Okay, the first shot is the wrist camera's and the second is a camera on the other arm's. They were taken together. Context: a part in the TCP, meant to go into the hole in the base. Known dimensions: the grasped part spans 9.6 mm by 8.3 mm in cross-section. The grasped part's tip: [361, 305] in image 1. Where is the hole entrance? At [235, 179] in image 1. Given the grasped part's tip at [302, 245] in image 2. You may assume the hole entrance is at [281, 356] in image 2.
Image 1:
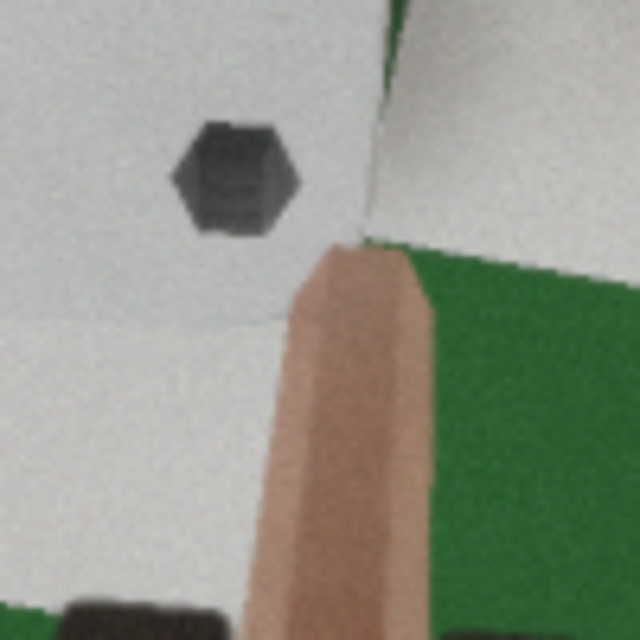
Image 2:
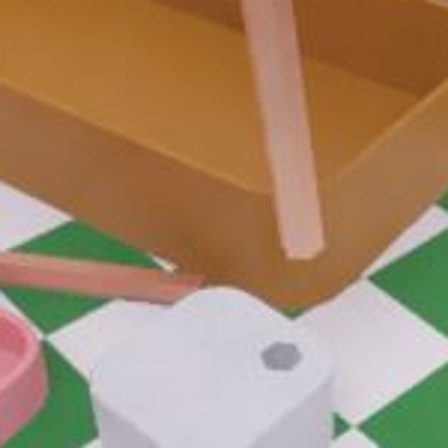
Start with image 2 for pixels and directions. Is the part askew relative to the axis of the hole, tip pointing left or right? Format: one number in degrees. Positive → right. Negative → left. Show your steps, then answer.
Tip at [302, 245]
50 mm back along its center line: [272, 46]
If it were straight, that would be at [295, 42]
The difference has a component of 22.7 px left
At about 5.35 px/mm, that's 22.7 / 5.35 = 4.2 mm
Its tail end leans asin(4.2 / 50) = 5° that way, so its tip points right
So: 5
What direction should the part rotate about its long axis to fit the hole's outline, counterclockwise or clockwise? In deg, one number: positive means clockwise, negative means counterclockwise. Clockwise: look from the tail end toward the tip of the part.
0
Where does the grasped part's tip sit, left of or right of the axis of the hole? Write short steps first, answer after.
Tip at [302, 245], hole at [281, 356]
Gap along the axis ≈ 27.5 mm
Pushed straight in, it lands at [306, 337]
Its miss has a component of 25.2 px right
Scale that way ≈ 4.39 px/mm
Offset = 25.2 / 4.39 = 5.7 mm
So: right
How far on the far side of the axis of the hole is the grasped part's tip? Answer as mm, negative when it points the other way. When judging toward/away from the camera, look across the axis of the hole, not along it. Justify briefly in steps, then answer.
Image 2: tip at [302, 245], hole at [281, 356]
Image 1: tip at [361, 305], hole at [235, 179]
Let g be the gap along the axis, d the offset away from image 2's camera, and s the offset to the right in image 2
s ≈ 5.7 mm
In image 2 it looks 23.4 mm out along the axis: 0.7 g + 0.71 d - 0.01 s = 23.4
In image 1 it looks 8.9 mm out along the axis: 0.29 g - 0.6 d + 0.74 s = 8.9
Solving: g = 27.8 mm, d = 5.6 mm
So: 5.6
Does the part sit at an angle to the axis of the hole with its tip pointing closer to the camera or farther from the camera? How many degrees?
farther, 1°
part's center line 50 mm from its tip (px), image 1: [340, 566]
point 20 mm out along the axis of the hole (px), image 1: [239, 265]
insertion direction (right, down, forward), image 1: [0.03, -0.40, 0.91]
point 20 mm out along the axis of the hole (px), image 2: [278, 290]
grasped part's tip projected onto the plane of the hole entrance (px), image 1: [344, 185]
